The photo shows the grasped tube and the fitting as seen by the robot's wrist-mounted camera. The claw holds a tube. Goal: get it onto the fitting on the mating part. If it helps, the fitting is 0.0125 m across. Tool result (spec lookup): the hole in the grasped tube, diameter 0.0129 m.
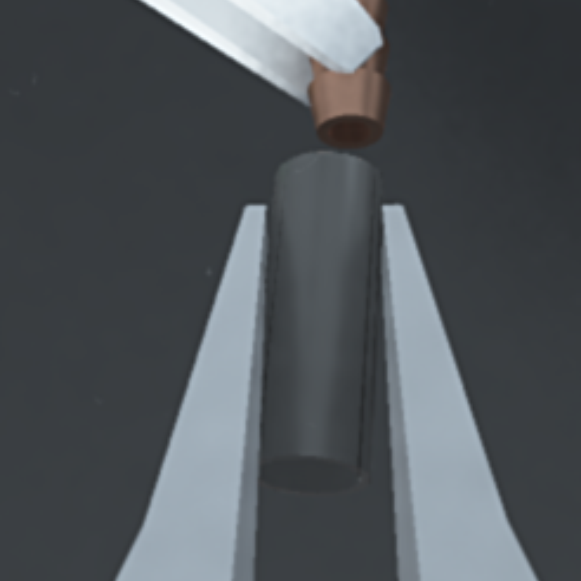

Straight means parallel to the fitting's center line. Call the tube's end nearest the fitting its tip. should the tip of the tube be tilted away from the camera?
no
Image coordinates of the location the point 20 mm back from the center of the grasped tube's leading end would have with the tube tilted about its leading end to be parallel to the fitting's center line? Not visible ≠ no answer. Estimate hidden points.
(331, 312)
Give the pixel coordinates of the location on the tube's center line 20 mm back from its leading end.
(320, 307)
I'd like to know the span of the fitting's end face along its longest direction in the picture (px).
66
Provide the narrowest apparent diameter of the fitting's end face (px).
34
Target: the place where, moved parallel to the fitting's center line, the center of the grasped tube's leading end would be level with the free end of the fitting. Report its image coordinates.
(329, 127)
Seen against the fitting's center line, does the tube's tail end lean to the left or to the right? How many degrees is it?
4.0 degrees left
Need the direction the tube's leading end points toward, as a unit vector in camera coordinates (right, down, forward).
[0.07, -0.86, 0.51]
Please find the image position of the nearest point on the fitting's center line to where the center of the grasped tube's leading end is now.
(350, 185)
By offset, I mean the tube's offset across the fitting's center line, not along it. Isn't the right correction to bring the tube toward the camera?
No
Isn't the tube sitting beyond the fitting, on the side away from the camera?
No
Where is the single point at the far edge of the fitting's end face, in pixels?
(349, 149)
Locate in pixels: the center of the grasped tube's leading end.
(330, 180)
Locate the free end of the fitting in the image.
(349, 132)
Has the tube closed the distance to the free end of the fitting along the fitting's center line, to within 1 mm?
no
